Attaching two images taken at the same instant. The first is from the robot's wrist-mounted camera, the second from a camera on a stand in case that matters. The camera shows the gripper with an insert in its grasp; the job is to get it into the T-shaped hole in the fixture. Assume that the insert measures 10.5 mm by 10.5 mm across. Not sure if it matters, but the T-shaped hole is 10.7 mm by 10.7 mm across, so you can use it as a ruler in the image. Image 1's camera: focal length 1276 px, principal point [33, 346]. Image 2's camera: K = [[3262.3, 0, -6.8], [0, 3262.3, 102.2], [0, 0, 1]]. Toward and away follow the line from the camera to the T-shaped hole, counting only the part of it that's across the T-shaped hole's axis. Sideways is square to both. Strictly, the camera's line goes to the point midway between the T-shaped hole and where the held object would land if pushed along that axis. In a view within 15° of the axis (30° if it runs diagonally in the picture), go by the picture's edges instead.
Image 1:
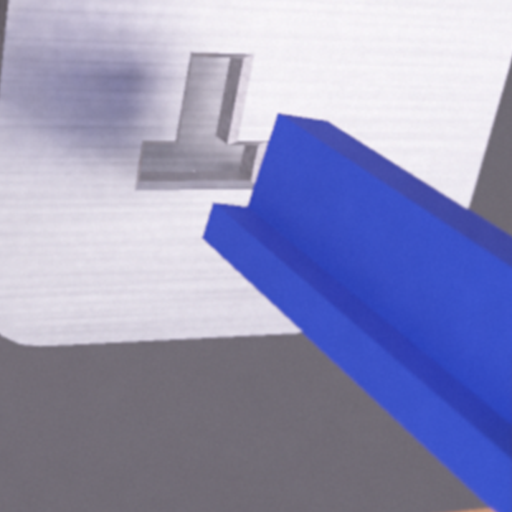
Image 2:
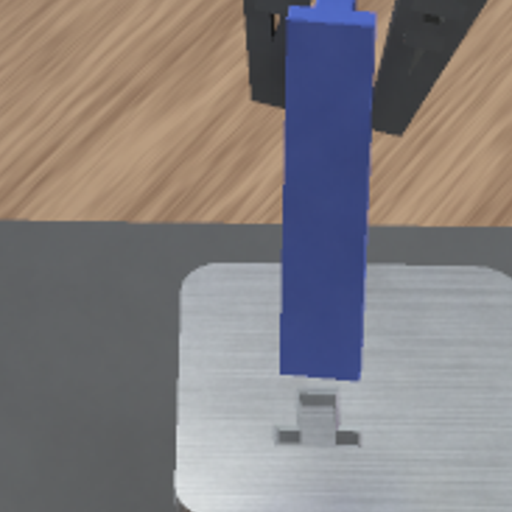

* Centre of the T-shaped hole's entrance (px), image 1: [210, 123]
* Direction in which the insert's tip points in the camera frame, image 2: [0.03, 0.81, 0.58]
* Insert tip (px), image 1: [279, 180]
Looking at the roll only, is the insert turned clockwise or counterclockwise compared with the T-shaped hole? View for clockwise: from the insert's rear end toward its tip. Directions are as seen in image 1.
Clockwise
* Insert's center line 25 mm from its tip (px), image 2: [328, 202]
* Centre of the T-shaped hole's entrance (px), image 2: [318, 417]
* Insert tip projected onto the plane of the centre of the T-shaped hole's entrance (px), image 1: [213, 131]
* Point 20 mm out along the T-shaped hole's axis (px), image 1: [332, 213]
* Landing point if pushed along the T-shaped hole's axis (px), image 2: [321, 420]
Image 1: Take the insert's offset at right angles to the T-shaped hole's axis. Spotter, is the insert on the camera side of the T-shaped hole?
No
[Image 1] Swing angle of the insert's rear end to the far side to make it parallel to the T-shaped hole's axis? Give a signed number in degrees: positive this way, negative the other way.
0.0
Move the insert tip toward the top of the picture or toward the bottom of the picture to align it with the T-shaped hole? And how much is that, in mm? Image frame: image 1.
Up, 0.4 mm
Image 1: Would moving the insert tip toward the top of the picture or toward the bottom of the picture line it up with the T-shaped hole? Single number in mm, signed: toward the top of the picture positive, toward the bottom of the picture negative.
0.4
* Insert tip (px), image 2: [323, 353]
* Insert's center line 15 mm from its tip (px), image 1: [386, 261]
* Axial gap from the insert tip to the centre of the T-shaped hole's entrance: 11.7 mm
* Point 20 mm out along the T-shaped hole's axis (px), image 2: [322, 300]
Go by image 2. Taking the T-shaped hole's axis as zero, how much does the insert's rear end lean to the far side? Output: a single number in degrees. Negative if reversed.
-0.1
